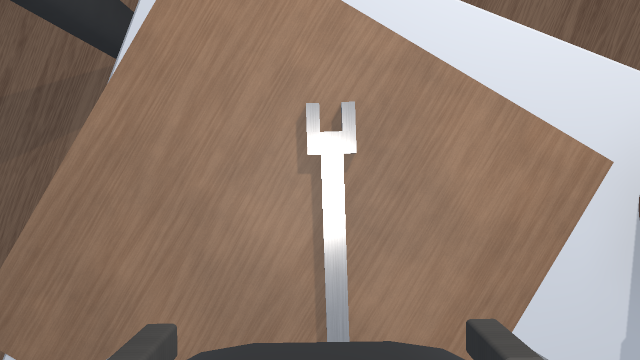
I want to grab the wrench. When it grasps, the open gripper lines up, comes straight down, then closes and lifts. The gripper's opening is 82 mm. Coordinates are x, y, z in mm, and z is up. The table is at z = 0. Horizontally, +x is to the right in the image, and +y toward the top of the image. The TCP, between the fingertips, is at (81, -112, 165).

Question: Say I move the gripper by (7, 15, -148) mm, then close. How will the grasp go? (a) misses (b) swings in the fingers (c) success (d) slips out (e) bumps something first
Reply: a

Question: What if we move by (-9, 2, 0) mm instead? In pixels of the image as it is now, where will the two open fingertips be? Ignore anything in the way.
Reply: (144, 332) and (432, 328)

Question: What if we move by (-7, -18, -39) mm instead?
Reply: (190, 352) and (413, 348)
